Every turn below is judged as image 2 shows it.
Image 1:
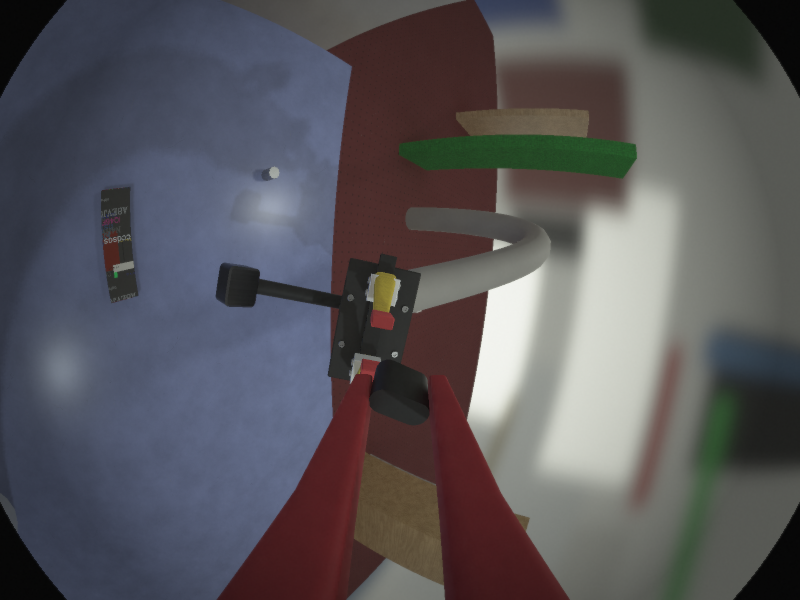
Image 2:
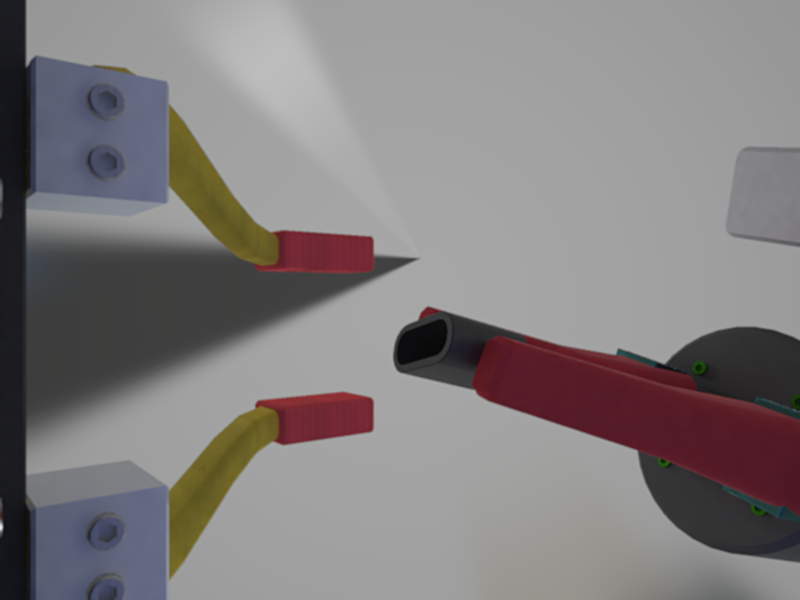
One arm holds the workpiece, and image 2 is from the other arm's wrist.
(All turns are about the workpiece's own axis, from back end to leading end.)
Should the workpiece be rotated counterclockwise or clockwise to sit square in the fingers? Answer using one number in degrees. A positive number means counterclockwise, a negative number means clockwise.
-26

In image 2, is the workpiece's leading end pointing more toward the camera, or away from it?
Toward

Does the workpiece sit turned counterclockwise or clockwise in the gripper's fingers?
Counterclockwise
